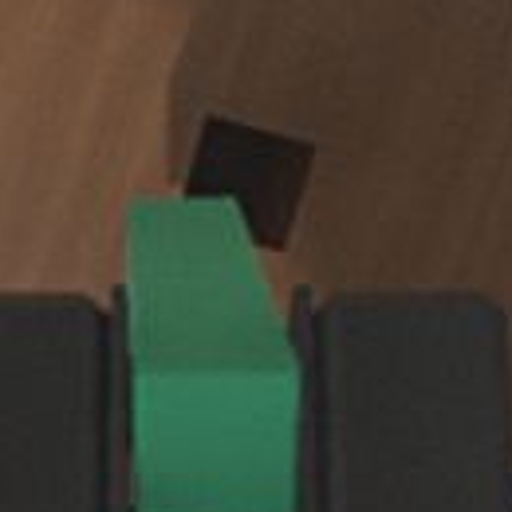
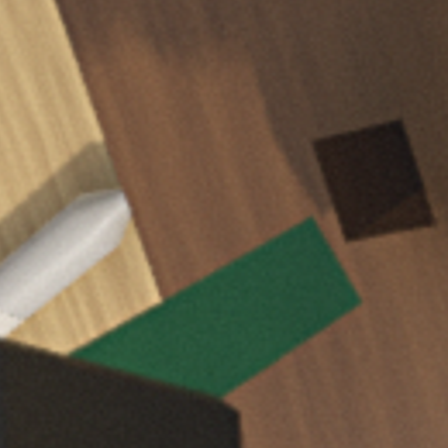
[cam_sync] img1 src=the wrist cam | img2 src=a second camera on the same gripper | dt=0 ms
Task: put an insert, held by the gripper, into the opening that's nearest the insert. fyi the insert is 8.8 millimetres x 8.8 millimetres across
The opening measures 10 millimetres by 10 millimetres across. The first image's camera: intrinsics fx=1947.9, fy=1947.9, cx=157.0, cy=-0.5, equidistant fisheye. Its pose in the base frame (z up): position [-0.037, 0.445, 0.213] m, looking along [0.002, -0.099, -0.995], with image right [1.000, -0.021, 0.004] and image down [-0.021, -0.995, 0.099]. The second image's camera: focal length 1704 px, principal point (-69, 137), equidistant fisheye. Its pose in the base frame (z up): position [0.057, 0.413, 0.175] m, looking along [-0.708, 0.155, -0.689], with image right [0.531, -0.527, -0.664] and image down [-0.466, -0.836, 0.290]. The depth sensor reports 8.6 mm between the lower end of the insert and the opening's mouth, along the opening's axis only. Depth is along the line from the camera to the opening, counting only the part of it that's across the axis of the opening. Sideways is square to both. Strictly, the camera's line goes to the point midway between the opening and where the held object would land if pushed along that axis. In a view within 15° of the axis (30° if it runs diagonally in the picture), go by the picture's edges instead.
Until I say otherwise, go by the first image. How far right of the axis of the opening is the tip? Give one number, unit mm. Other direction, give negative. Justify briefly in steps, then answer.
Tip at (180, 250), opening at (245, 184)
Gap along the axis ≈ 8.6 mm
Pushed straight in, it lands at (179, 227)
Its miss has a component of 66.1 px left
Scale that way ≈ 11.52 px/mm
Offset = 66.1 / 11.52 = 5.7 mm
=> -5.7

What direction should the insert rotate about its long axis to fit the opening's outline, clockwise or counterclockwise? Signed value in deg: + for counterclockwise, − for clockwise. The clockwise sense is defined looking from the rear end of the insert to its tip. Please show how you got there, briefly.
Across its tip, its midline runs from (127, 250) to (234, 249)
Matched to the opening, that would run from (129, 235) to (231, 264)
So it's rolled about 16° counterclockwise
=> -16

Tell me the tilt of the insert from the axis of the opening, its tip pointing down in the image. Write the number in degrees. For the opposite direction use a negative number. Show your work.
Tip at (180, 250)
50 mm back along its center line: (210, 414)
If it were straight, that would be at (194, 444)
The difference has a component of 29.5 px up in the image
At about 16.41 px/mm, that's 29.5 / 16.41 = 1.8 mm
Its rear end leans asin(1.8 / 50) = 2° that way, so its tip points down in the image
=> 2

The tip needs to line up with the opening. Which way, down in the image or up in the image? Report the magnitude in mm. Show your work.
Tip at (180, 250), opening at (245, 184)
Gap along the axis ≈ 8.6 mm
Pushed straight in, it lands at (179, 227)
Its miss has a component of 43.3 px down in the image
Scale that way ≈ 11.27 px/mm
Offset = 43.3 / 11.27 = 3.8 mm
=> 3.8 mm up
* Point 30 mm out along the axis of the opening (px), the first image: (265, 264)
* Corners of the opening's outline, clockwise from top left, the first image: (206, 113), (317, 145), (284, 253), (173, 222)
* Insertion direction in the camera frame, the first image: [0.00, -0.10, 1.00]
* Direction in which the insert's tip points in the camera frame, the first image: [-0.02, -0.06, 1.00]
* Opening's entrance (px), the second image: (373, 182)
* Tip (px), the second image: (304, 278)
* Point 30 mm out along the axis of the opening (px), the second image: (188, 304)
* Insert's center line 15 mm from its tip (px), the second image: (210, 336)
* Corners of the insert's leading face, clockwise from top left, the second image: (245, 255), (313, 213), (365, 301), (294, 340)
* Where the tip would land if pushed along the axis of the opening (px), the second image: (351, 245)

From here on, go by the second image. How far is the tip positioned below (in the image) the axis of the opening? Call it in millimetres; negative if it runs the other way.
3.5

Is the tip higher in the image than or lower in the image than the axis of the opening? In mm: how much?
3.5 mm lower
